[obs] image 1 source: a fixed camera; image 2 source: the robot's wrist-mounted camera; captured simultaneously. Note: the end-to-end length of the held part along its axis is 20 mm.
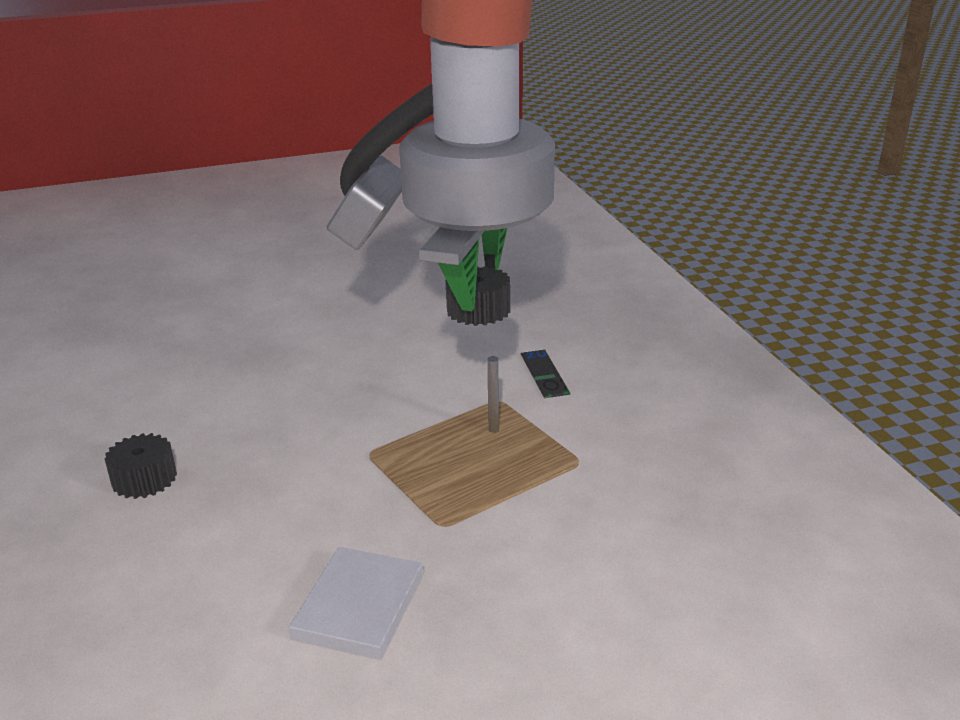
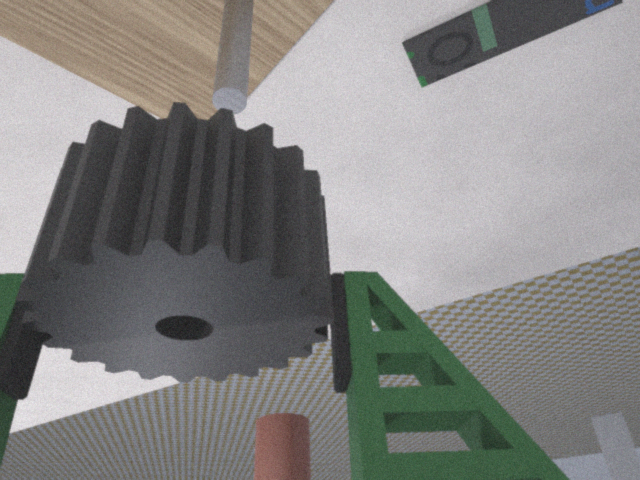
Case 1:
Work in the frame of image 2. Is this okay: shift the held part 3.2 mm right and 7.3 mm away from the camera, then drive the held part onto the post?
Yes. It's already straight, so go ahead.
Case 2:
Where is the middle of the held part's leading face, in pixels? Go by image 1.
(478, 310)
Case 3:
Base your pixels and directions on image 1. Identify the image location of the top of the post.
(492, 358)
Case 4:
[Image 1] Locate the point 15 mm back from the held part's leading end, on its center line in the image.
(478, 288)
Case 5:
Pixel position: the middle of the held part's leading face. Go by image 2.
(198, 204)
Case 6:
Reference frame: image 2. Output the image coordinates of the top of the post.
(229, 101)
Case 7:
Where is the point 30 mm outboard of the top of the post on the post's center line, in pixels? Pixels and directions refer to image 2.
(218, 220)
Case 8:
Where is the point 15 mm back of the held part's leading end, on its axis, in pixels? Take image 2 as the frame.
(188, 291)
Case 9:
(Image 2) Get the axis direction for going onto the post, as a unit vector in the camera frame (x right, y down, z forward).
[-0.04, -0.82, 0.57]
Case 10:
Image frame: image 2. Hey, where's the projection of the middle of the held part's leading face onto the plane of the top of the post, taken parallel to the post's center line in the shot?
(216, 68)
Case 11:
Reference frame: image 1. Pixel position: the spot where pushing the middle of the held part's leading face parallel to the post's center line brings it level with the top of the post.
(479, 358)
